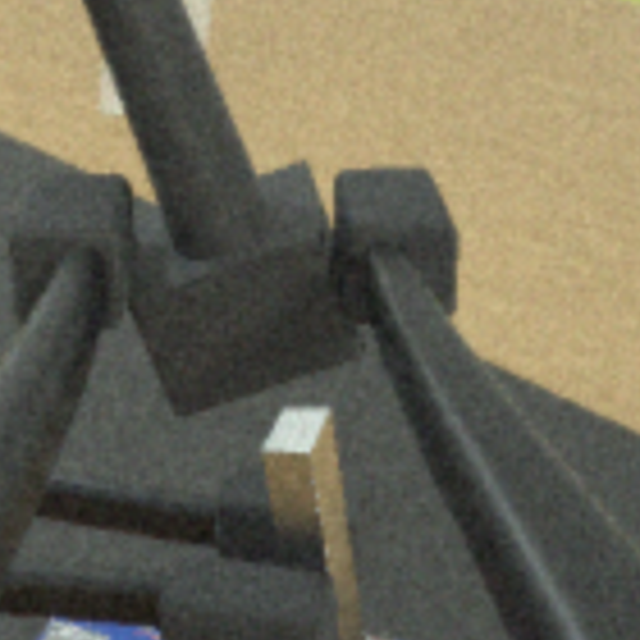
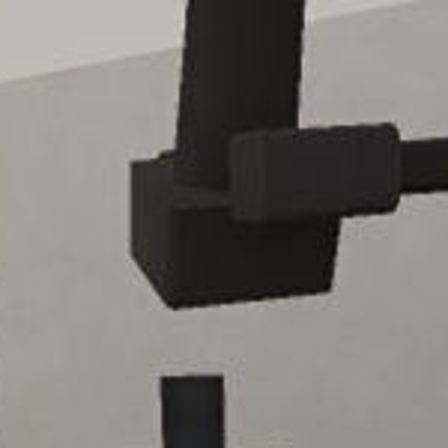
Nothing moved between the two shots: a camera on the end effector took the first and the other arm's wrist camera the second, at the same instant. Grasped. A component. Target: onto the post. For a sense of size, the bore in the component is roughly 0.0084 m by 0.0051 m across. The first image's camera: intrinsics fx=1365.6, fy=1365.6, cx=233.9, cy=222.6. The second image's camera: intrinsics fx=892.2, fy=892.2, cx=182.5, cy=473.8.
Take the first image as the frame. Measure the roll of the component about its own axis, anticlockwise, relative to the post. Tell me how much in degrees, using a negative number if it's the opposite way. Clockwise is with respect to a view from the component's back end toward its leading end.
18

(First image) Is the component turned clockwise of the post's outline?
No.

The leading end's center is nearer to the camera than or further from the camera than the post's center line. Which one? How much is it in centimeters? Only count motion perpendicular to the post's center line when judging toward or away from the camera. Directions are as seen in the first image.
0.42 cm nearer

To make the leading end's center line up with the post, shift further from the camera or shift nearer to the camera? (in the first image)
Further

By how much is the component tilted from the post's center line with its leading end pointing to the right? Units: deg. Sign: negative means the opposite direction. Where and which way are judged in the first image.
11

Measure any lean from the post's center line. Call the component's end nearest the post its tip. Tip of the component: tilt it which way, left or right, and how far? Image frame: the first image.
11° to the left
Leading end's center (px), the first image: (266, 338)
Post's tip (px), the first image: (296, 429)
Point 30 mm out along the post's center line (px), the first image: (245, 115)
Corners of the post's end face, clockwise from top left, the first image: (284, 408), (330, 409), (309, 451), (261, 451)
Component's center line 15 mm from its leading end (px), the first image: (205, 182)
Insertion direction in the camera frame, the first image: [0.16, 0.93, 0.33]
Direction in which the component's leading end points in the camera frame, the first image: [0.35, 0.88, 0.32]
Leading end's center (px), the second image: (227, 273)
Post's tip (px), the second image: (191, 369)
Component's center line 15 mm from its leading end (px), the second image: (237, 139)
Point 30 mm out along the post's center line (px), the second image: (185, 99)
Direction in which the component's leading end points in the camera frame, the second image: [-0.04, 0.81, 0.59]
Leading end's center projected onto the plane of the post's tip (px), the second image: (228, 367)
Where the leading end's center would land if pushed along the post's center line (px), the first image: (286, 454)
